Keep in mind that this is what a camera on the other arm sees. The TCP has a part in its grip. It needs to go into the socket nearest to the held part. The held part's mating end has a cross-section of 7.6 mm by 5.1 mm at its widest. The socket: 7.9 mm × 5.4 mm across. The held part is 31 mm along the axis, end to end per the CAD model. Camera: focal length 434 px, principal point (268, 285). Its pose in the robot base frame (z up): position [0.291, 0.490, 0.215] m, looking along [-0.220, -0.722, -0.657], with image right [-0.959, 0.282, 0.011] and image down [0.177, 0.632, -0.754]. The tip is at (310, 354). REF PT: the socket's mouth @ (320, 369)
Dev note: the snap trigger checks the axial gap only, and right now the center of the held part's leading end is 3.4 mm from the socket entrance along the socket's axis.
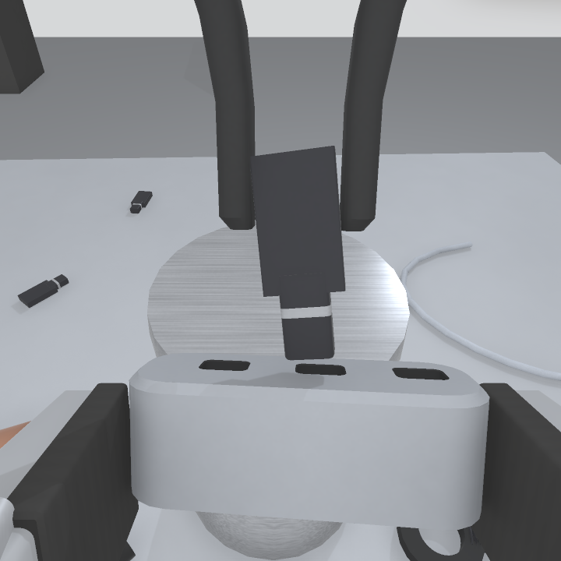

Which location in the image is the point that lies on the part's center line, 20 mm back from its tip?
(299, 227)
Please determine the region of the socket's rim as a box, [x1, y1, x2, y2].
[296, 363, 345, 375]
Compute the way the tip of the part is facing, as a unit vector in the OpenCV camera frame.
[0.10, 0.99, 0.13]
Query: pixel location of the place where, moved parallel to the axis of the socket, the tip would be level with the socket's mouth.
(309, 375)
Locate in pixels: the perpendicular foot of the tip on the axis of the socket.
(320, 349)
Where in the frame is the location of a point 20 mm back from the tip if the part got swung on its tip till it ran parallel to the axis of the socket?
(313, 226)
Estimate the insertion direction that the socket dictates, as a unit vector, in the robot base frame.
[0.17, 0.55, -0.82]
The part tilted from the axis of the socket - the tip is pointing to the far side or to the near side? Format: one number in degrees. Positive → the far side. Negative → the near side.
2
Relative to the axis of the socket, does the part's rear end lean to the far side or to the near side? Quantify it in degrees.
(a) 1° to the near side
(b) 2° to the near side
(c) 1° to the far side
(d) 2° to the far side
b
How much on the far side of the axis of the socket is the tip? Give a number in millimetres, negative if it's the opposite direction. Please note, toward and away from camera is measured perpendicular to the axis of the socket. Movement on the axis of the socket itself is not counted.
-3.7
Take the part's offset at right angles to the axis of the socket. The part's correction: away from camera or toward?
Away from the camera.
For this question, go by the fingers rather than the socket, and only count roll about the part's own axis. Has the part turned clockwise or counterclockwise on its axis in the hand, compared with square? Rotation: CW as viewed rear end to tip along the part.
Clockwise
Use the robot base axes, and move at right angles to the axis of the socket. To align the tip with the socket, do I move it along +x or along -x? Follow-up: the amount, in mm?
-x, 2.8 mm
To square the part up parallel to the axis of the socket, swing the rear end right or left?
Right
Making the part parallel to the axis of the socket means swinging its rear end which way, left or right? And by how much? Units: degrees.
Right, 6°
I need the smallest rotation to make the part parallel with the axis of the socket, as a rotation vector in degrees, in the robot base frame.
[0, -5, -4]
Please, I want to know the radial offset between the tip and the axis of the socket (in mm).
4.1 mm
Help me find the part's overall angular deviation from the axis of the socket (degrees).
7°
